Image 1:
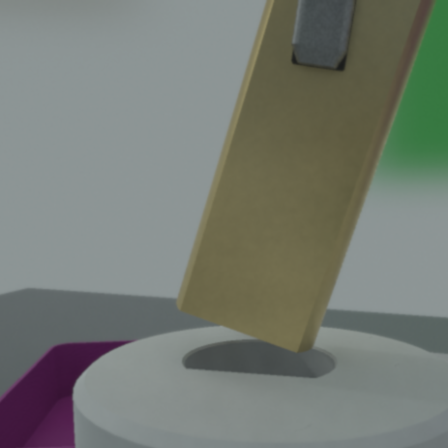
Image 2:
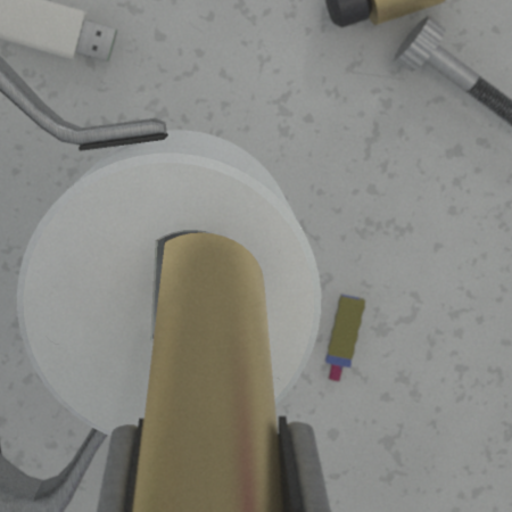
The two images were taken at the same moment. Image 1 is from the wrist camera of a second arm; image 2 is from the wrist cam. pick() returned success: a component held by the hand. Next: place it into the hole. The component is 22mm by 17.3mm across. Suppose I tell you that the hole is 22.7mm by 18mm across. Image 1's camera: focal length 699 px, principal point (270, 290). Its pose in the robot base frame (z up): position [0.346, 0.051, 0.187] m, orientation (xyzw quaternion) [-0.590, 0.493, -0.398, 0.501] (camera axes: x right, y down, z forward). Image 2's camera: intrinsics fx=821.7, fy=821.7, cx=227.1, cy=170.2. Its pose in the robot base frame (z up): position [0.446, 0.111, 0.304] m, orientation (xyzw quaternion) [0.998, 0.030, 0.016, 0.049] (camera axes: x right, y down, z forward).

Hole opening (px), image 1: (259, 359)
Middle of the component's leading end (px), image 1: (245, 321)
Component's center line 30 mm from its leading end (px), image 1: (308, 129)
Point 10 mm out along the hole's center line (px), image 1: (260, 294)
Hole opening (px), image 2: (191, 292)
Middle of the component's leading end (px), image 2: (202, 287)
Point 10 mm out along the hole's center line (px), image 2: (190, 309)
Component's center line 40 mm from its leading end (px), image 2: (196, 456)
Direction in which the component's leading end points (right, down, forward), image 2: [-0.01, -0.43, 0.90]
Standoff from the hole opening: 5.4 mm
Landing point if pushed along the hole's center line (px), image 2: (202, 279)
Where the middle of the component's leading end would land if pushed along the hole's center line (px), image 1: (245, 354)
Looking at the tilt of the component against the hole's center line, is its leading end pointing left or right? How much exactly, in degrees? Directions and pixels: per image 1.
Left, 17.1°
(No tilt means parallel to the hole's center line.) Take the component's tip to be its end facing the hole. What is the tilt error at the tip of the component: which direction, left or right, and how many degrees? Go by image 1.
Left, 17.1°
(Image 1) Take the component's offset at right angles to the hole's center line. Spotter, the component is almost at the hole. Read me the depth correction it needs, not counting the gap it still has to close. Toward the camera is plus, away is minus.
+2.4 mm
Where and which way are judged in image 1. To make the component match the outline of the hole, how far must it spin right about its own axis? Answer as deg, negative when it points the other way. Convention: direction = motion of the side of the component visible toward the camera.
-3.4
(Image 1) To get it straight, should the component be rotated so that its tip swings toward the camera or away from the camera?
Toward the camera
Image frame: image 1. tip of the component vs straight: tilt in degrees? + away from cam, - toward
+3.6°
